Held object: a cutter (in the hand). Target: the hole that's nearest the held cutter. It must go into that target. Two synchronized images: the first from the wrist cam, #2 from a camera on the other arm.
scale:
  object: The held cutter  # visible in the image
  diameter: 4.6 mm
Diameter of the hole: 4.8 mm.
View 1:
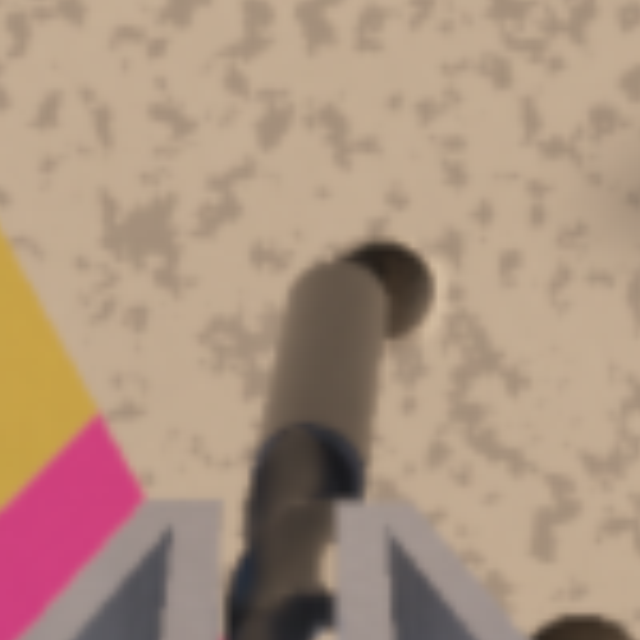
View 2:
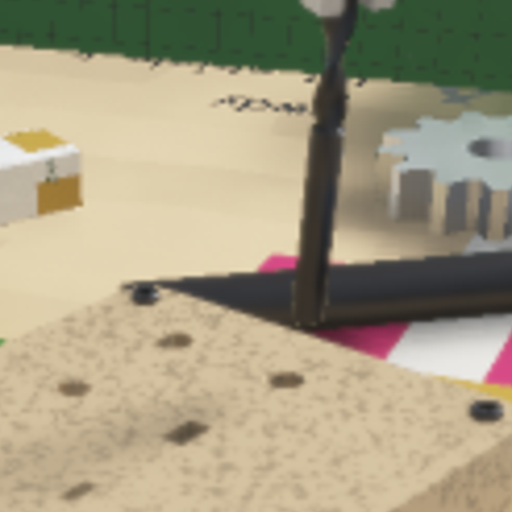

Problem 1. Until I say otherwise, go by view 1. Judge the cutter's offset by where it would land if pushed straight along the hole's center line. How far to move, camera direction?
2.1 mm away from the camera.
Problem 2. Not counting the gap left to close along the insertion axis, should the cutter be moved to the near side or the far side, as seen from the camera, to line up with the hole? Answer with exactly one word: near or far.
far
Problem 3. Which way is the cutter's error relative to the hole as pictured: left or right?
Left
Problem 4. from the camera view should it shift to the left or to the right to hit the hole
to the right
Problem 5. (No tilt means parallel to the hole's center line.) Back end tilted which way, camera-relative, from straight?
Toward the camera.
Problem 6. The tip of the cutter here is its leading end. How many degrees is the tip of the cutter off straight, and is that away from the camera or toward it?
2°, away from the camera
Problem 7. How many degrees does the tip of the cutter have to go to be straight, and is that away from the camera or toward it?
2°, toward the camera
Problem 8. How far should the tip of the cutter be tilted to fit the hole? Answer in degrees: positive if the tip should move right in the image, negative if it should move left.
-2°
